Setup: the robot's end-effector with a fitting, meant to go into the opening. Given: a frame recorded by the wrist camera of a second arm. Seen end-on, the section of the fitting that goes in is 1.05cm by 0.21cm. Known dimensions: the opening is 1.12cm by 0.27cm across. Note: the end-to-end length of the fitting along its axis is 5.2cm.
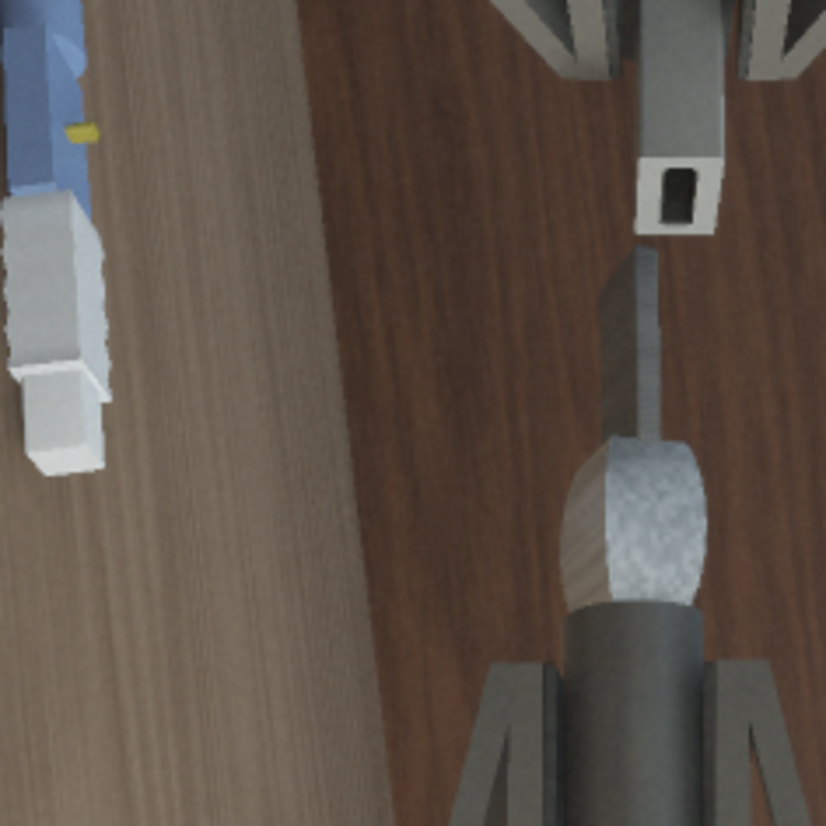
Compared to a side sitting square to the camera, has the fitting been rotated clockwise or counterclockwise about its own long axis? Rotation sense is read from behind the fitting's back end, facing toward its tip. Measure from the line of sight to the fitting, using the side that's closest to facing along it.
Clockwise
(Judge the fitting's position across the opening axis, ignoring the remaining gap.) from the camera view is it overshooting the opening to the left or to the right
to the left
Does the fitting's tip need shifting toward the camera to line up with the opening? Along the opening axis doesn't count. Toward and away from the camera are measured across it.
No
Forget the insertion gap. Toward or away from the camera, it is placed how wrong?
Too much toward the camera
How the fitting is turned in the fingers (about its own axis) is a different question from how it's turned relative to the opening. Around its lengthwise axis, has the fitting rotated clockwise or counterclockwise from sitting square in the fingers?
Clockwise
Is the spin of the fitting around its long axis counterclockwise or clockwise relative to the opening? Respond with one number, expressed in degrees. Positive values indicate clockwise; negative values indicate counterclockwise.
17.0
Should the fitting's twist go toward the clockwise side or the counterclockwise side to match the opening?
counterclockwise
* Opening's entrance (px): [678, 197]
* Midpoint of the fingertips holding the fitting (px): [633, 674]
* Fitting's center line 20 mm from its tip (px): [630, 489]
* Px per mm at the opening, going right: 11.1
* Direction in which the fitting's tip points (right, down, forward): [-0.02, -0.99, 0.17]
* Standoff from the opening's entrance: 8.4 mm
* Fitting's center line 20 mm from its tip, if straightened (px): [628, 490]
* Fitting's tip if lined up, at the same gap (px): [678, 286]
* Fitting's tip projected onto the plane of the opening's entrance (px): [627, 179]
